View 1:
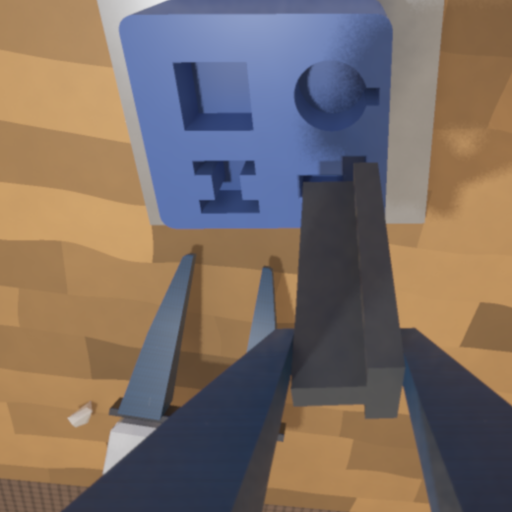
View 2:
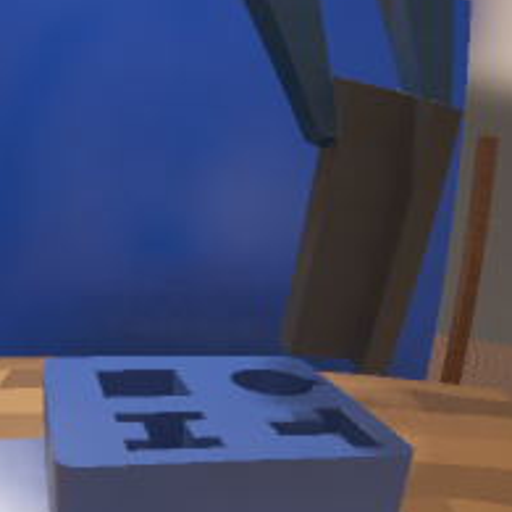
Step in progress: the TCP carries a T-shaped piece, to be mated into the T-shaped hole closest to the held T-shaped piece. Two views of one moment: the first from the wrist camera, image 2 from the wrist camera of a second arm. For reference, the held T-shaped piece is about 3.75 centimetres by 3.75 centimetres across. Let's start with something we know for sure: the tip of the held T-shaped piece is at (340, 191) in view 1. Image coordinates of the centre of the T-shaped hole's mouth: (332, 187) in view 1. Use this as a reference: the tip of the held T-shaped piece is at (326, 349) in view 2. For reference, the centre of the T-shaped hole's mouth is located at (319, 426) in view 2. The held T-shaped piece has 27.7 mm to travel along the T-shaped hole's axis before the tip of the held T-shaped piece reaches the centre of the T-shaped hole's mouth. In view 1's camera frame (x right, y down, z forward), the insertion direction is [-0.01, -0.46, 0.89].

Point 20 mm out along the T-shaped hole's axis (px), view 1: (331, 205)
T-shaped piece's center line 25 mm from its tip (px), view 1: (341, 226)
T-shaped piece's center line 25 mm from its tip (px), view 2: (341, 293)
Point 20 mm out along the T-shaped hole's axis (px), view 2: (326, 378)
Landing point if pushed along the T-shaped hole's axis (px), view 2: (316, 414)
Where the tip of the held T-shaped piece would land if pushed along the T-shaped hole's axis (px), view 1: (340, 167)
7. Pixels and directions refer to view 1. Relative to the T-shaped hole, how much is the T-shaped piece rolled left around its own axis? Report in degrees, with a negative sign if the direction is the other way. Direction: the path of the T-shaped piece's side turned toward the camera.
0
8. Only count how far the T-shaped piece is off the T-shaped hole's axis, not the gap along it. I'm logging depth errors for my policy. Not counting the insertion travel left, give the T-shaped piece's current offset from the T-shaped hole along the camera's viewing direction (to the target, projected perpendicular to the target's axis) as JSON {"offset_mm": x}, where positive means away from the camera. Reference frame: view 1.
{"offset_mm": -13.2}
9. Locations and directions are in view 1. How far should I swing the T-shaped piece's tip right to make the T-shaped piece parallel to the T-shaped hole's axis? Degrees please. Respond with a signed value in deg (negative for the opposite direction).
2
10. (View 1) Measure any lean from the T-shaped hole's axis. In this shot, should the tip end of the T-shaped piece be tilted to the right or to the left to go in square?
It should be tilted to the right.
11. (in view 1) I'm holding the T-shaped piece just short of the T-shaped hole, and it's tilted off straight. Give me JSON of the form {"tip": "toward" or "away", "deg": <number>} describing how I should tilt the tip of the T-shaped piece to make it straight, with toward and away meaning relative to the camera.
{"tip": "away", "deg": 12}
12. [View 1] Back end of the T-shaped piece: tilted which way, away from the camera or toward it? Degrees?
Away from the camera, 12°
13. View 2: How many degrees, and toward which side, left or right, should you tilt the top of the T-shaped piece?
7 degrees, left
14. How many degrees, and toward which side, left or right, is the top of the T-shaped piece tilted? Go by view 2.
7 degrees, right
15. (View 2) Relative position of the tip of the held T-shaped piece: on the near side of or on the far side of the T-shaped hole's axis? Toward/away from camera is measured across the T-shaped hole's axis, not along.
Far side
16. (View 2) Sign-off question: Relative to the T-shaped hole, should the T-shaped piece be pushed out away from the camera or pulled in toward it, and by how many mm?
In toward the camera, 13.8 mm
